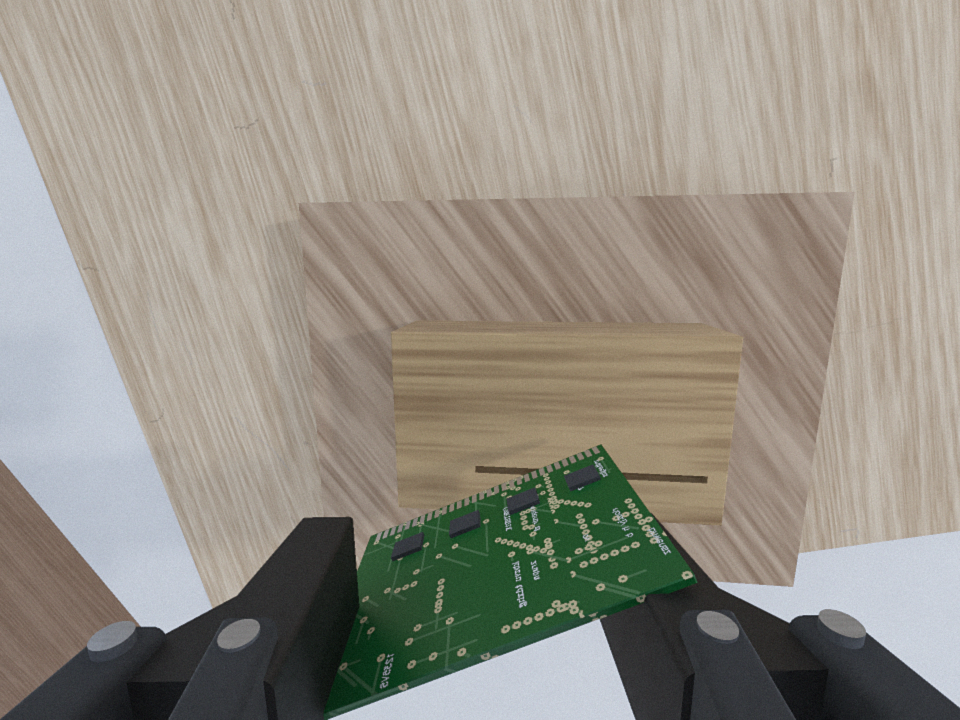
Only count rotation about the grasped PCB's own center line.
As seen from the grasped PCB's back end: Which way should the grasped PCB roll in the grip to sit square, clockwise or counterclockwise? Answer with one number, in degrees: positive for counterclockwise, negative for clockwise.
-23
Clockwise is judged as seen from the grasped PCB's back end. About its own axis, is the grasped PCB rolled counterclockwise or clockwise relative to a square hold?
Counterclockwise
